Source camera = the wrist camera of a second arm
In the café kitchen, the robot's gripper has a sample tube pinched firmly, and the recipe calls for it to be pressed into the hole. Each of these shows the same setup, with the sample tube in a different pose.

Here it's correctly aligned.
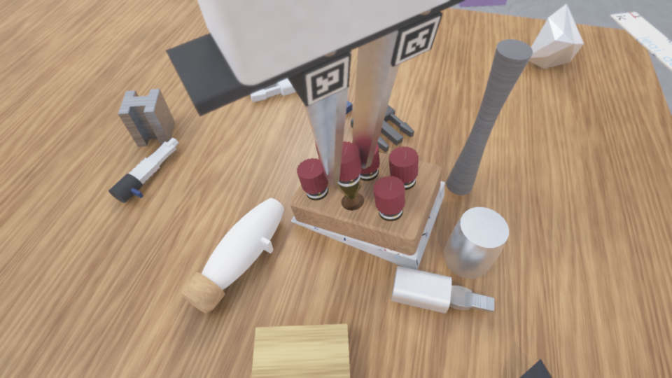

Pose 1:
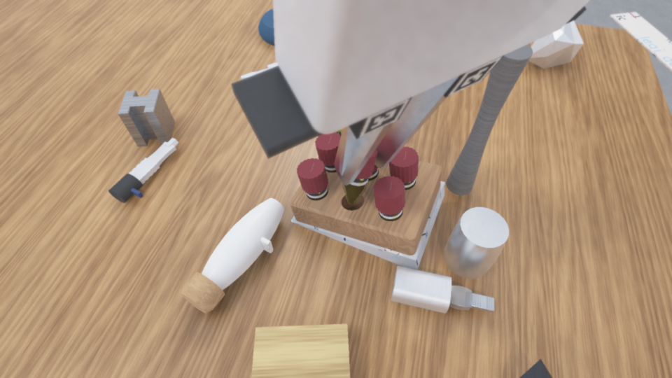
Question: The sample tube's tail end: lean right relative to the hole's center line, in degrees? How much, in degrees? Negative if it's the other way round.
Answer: 17.4
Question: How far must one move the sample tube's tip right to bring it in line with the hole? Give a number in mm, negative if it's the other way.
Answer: 1.3
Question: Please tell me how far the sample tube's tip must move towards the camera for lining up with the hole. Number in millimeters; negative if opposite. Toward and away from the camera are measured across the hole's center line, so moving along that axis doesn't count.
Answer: -3.4
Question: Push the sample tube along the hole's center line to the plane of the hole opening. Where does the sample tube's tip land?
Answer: (351, 205)

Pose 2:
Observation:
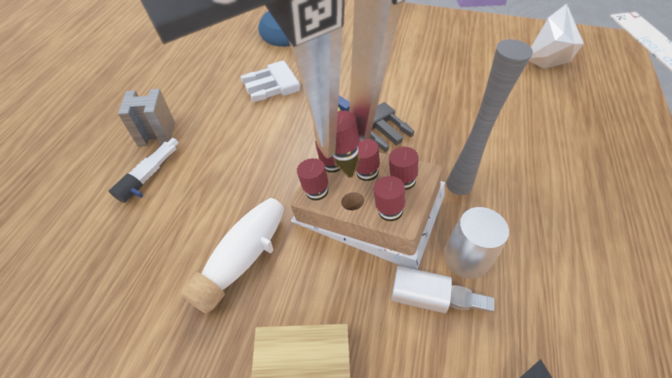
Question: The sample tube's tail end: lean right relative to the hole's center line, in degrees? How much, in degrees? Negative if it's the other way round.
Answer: -1.4
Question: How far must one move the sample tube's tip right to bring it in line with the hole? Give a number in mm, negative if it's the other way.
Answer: -1.6
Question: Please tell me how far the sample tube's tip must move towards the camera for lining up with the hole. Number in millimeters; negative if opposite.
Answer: -2.6
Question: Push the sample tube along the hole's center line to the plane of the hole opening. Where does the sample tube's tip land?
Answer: (355, 203)

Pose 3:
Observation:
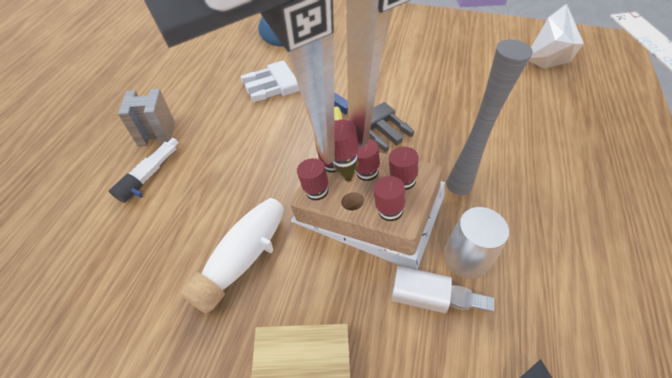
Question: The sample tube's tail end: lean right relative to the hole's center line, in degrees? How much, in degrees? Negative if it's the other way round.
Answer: 0.0
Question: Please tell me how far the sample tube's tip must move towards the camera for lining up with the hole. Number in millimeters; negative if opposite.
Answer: 2.5
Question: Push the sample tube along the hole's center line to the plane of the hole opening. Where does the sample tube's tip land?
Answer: (352, 198)

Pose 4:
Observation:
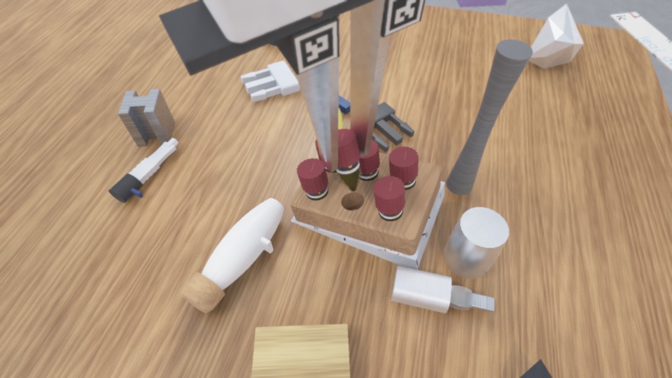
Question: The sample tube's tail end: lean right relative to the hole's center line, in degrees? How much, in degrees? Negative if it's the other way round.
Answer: -3.2
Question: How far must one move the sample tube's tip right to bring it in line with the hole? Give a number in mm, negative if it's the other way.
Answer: -2.0
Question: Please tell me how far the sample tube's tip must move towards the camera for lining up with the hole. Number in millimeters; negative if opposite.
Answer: 2.4
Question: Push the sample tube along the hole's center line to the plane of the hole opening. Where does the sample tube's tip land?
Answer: (355, 197)
